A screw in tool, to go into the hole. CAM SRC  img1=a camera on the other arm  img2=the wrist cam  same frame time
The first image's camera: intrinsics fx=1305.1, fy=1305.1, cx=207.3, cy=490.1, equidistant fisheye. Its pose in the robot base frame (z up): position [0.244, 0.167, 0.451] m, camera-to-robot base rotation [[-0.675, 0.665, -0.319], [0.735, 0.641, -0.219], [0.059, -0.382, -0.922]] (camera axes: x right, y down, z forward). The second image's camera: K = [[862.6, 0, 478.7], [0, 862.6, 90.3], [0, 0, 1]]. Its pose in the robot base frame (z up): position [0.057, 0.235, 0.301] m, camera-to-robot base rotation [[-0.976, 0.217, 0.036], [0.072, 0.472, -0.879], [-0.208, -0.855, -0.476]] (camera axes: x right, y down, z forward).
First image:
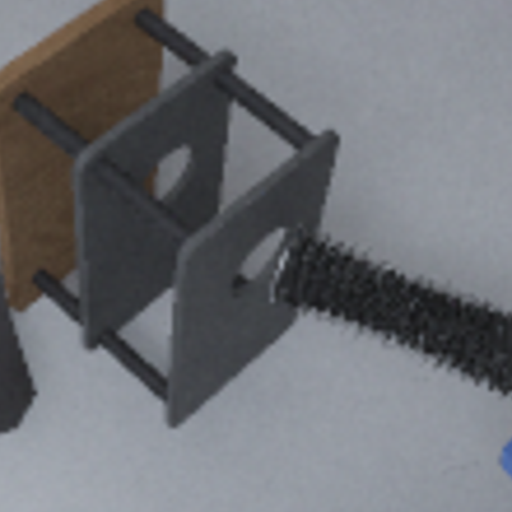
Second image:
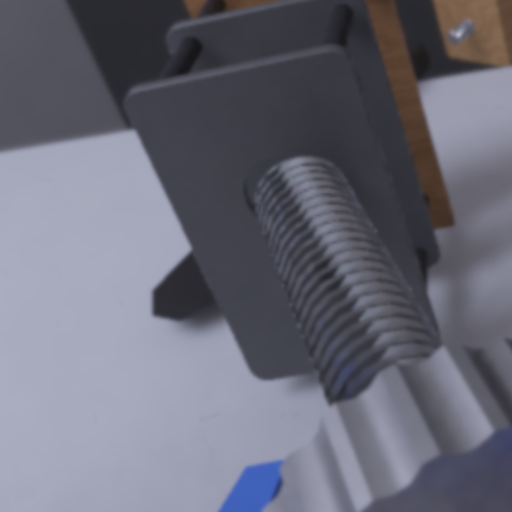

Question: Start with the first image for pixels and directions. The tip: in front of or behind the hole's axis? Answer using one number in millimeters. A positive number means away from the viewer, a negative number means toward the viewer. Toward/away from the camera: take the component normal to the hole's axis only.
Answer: 0.1
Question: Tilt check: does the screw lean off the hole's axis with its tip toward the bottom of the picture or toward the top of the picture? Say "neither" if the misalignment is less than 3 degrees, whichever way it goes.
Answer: down
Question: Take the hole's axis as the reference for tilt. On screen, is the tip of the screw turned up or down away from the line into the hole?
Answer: down
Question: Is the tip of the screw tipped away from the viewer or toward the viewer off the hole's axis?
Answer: toward
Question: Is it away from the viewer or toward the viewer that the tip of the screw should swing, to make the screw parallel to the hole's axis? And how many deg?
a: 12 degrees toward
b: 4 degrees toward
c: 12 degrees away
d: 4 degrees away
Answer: c
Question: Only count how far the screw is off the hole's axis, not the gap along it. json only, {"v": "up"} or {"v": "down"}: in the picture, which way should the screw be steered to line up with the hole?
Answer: {"v": "down"}
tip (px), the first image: (282, 261)
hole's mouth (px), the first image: (262, 262)
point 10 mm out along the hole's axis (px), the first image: (294, 290)
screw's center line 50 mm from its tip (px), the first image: (488, 345)
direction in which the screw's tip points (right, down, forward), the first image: [-0.92, -0.38, 0.08]
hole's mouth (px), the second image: (291, 193)
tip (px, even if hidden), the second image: (300, 194)
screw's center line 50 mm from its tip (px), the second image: (371, 344)
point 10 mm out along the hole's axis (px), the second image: (284, 221)
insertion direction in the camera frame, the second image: [-0.04, -0.48, 0.88]
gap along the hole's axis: 3.5 mm
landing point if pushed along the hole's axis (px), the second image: (302, 185)
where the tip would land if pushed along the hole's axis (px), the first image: (271, 251)
